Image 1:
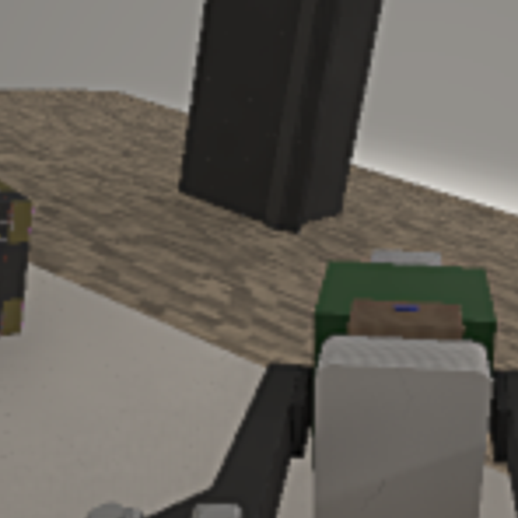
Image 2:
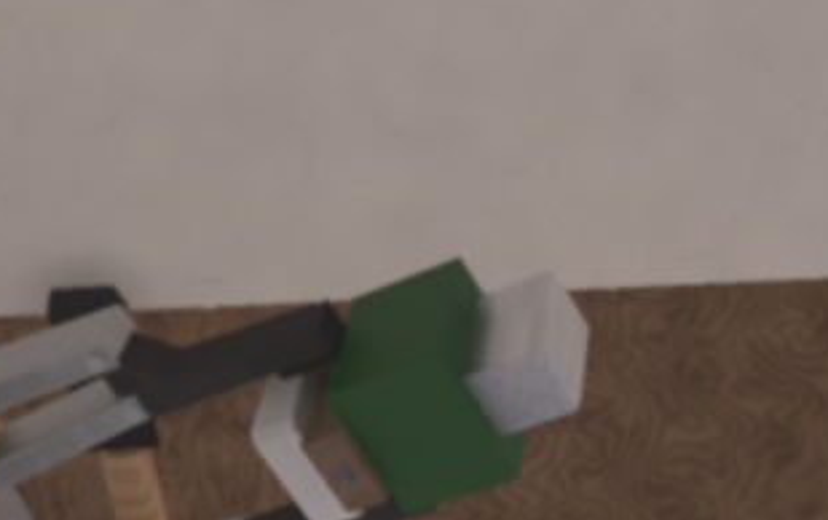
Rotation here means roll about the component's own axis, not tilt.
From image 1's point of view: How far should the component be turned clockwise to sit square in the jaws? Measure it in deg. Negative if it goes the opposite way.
-1
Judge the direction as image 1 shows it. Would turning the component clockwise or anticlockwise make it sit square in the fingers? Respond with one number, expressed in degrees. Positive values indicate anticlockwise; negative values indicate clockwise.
1
